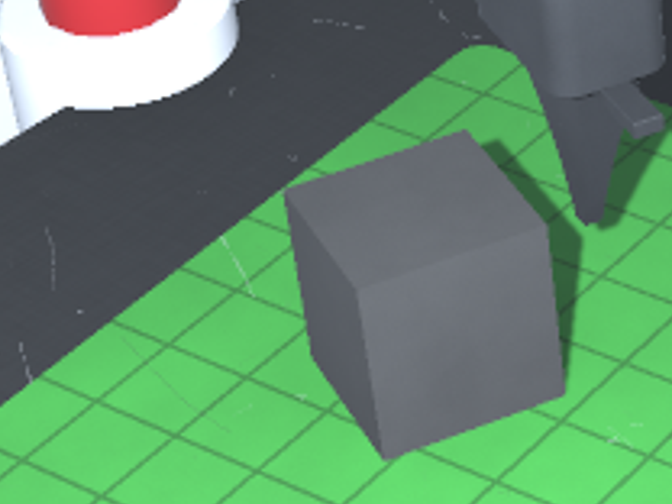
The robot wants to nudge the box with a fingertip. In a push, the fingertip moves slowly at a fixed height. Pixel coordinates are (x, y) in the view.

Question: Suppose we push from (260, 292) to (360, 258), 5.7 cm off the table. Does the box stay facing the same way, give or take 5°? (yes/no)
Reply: yes

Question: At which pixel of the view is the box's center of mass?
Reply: (425, 293)
